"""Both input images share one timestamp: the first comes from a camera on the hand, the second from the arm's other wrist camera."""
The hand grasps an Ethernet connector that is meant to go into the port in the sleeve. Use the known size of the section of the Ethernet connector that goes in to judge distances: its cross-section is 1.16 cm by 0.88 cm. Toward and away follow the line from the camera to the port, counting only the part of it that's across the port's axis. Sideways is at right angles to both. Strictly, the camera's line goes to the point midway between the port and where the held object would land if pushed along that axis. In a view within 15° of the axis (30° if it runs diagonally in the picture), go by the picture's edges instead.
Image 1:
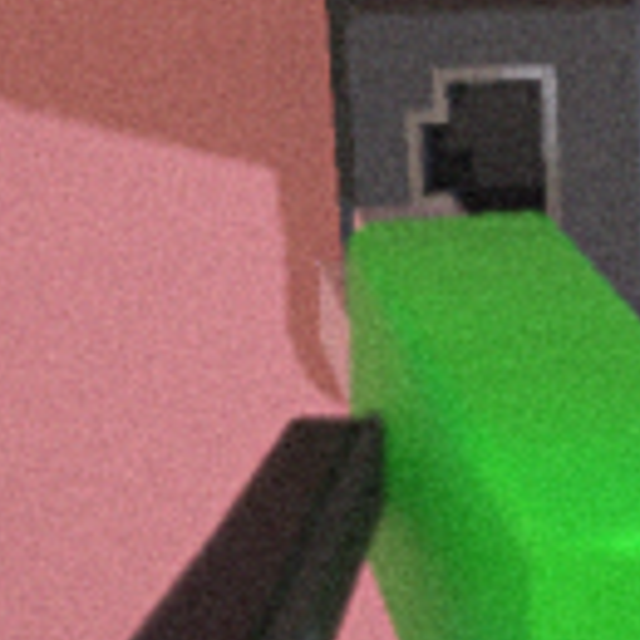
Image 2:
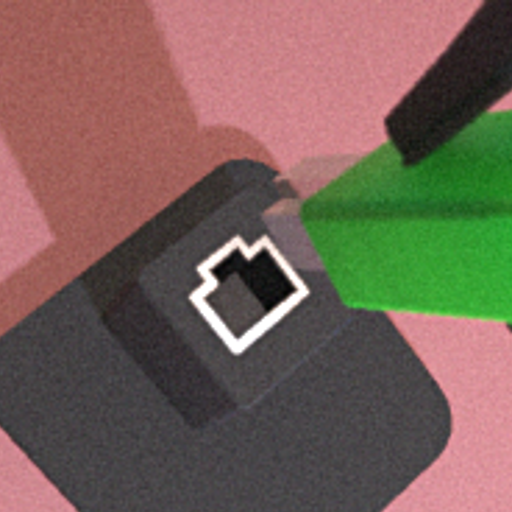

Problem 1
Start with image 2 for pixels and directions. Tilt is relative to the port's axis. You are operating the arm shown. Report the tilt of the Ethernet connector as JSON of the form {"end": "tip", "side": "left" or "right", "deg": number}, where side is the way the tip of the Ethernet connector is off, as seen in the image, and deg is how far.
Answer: {"end": "tip", "side": "left", "deg": 11}
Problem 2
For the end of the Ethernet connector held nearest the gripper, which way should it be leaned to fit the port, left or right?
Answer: left
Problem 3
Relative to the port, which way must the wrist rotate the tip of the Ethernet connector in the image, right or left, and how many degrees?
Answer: Right, 11 degrees
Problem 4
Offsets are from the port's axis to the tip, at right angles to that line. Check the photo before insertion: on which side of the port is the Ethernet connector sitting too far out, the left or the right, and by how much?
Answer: The left, 2 mm
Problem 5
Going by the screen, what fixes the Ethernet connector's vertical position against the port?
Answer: Bring it lower
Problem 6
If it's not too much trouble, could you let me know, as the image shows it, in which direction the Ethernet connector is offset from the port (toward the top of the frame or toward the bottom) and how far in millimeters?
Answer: Toward the top of the frame, 2 mm
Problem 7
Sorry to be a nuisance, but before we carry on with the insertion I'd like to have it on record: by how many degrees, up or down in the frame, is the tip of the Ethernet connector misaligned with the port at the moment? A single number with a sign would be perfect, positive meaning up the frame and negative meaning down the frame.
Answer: +14°
